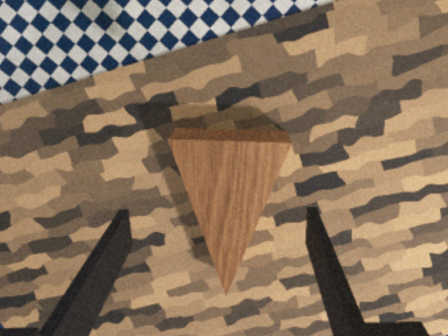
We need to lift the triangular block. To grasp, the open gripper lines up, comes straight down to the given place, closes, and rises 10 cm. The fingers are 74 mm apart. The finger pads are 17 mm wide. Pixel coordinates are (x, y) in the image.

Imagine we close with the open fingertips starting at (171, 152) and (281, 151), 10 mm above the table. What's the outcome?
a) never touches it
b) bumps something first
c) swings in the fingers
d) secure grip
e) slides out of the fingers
b
